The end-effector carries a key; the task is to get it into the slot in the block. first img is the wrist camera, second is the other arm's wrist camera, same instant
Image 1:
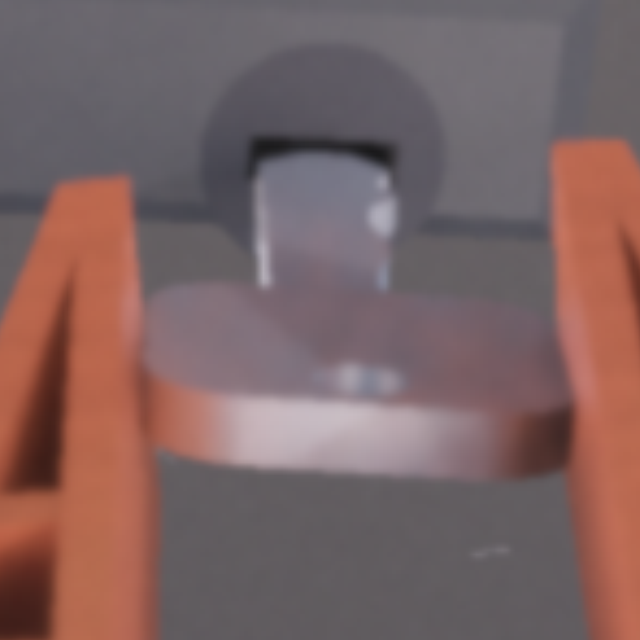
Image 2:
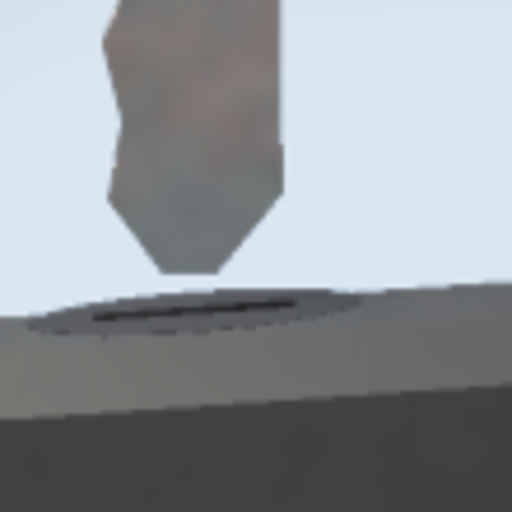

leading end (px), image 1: (325, 171)
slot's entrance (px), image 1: (322, 160)
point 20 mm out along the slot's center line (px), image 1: (346, 322)
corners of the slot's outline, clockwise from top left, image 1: (250, 134), (399, 142), (394, 186), (246, 179)
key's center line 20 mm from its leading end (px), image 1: (338, 265)
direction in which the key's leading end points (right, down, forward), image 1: [0.04, -0.34, 0.94]
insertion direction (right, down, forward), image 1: [0.01, -0.50, 0.87]
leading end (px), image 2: (190, 267)
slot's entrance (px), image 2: (193, 311)
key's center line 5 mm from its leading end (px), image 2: (187, 139)
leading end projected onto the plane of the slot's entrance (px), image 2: (192, 312)
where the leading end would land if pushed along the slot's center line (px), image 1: (323, 158)
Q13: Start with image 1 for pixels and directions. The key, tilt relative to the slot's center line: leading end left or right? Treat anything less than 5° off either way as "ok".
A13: ok
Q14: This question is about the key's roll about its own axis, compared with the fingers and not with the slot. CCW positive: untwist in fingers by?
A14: +8.5°
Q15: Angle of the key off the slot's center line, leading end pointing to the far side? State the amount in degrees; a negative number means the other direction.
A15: 10.3
